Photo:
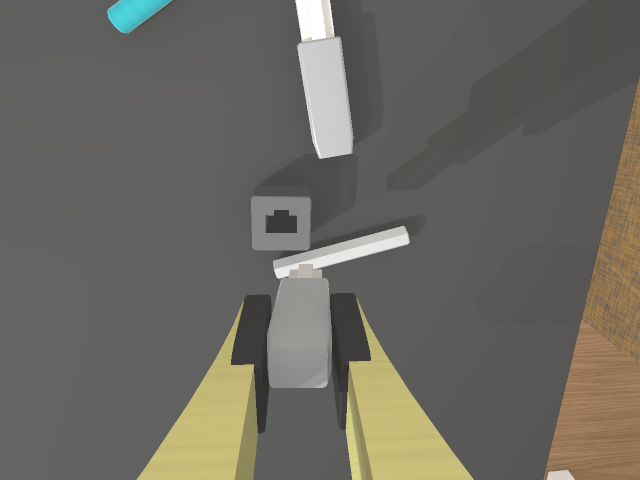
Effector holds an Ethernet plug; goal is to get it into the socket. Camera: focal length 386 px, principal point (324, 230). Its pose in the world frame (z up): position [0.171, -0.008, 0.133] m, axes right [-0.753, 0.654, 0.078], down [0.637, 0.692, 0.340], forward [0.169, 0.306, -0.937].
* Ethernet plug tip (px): (306, 277)
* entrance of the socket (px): (281, 224)
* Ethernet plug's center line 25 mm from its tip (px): (303, 307)
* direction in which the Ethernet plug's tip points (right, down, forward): [-0.02, -0.24, 0.97]
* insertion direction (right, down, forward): [-0.08, -0.34, 0.94]
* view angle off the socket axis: 19.0 degrees
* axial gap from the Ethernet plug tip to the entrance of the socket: 17.1 mm
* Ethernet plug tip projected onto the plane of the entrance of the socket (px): (304, 258)
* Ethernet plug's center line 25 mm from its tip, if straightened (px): (308, 314)

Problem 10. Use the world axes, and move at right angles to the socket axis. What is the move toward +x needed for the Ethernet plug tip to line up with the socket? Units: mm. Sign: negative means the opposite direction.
-3.2

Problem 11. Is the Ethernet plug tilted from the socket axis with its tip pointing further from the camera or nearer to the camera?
further

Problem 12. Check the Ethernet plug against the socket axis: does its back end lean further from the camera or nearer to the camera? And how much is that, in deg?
nearer, 5.8 degrees

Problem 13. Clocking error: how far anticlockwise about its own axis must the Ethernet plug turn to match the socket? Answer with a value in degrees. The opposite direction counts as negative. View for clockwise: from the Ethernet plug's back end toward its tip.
-1.2

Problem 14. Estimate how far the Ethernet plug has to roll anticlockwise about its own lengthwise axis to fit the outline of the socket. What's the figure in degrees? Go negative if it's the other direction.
-1.2

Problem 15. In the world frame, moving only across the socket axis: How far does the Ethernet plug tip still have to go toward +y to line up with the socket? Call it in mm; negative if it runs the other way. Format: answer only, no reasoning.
-17.3

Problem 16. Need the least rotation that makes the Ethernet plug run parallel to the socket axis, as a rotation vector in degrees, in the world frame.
[-7, 1, 0]

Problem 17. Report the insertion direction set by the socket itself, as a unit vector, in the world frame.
[0.00, 0.00, -1.00]

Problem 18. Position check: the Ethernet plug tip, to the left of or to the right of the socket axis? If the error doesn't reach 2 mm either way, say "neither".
right

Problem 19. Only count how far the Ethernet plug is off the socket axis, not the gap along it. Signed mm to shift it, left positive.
9.3 mm

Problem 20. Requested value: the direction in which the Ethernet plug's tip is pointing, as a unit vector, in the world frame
[0.02, 0.12, -0.99]

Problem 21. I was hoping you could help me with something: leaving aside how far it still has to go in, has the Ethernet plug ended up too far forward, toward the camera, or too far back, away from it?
back

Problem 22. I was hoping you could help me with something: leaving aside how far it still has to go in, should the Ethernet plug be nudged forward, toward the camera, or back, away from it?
forward
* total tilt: 6.9 degrees
